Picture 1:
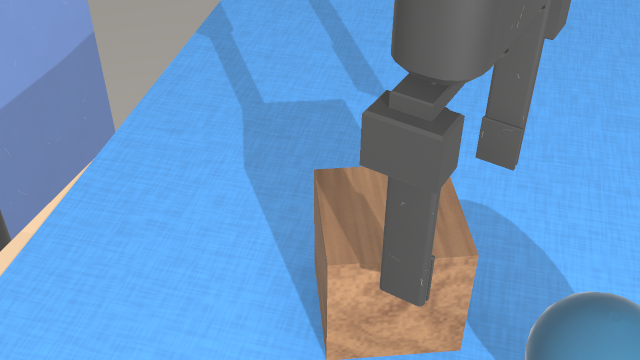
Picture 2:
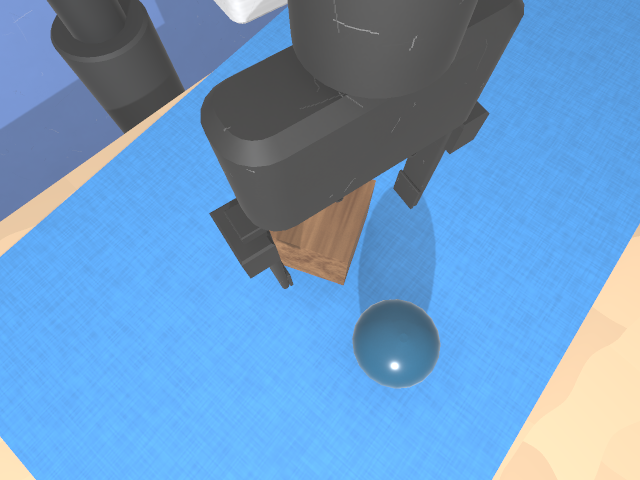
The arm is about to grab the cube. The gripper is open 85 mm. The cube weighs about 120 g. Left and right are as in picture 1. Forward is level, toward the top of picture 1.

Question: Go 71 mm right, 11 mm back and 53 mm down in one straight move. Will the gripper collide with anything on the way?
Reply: Yes.
